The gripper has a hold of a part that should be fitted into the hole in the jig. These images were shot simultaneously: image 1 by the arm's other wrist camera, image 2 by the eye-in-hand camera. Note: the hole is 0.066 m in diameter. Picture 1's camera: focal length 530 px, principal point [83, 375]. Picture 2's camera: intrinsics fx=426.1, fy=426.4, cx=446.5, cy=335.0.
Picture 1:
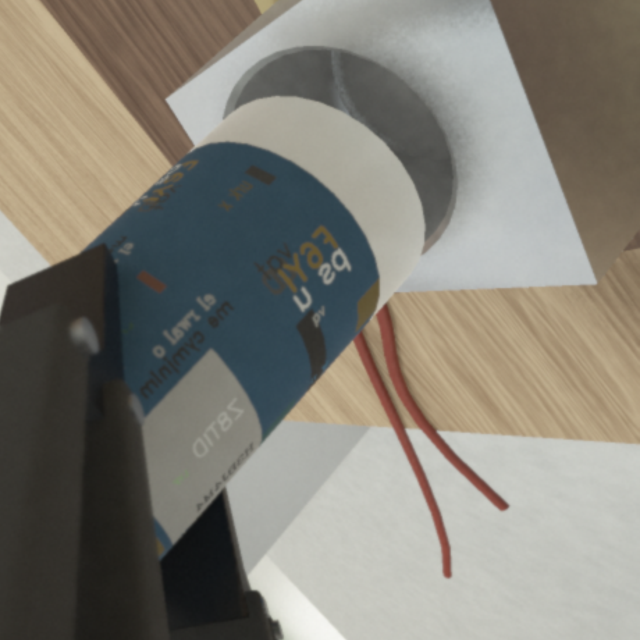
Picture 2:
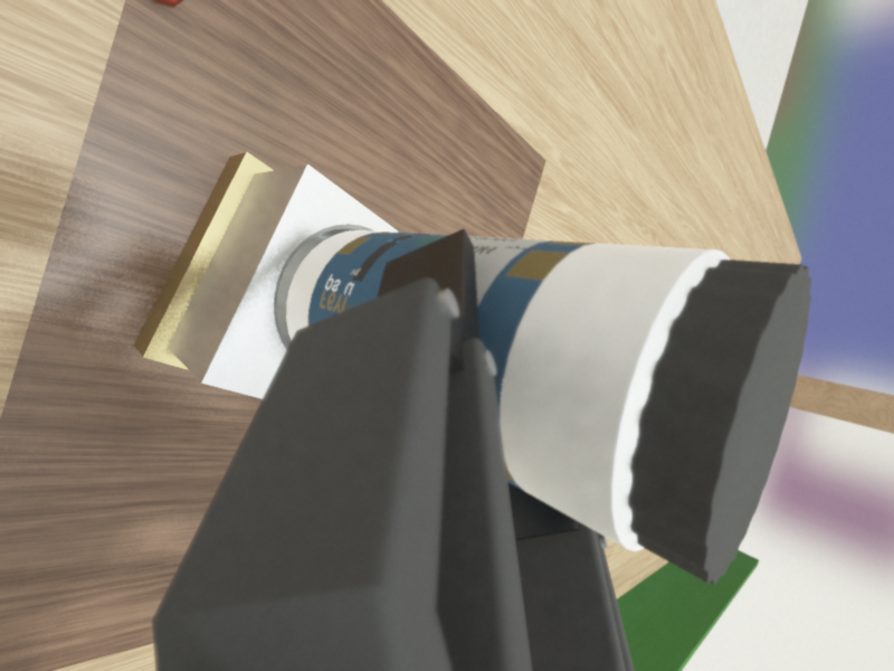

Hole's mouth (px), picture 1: [322, 174]
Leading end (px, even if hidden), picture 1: [306, 205]
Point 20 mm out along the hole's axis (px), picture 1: [277, 218]
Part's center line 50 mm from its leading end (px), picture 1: [188, 326]
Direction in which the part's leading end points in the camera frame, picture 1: [0.70, -0.69, 0.20]
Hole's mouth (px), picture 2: [351, 303]
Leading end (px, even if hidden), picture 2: [358, 307]
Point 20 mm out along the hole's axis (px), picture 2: [376, 311]
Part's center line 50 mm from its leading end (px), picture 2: [435, 330]
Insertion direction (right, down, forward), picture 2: [-0.68, -0.20, 0.70]
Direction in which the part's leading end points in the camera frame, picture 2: [-0.68, -0.20, 0.70]
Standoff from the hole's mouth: 11 mm
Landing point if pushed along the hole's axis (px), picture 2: [345, 304]
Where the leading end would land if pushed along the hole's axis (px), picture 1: [330, 181]
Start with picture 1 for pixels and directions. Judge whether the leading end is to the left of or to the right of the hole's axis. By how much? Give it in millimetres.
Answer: Right, 3 mm
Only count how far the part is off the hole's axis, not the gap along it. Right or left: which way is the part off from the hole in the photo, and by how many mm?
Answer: Right, 3 mm
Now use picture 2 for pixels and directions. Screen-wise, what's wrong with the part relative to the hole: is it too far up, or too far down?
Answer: It's too far down on the screen.
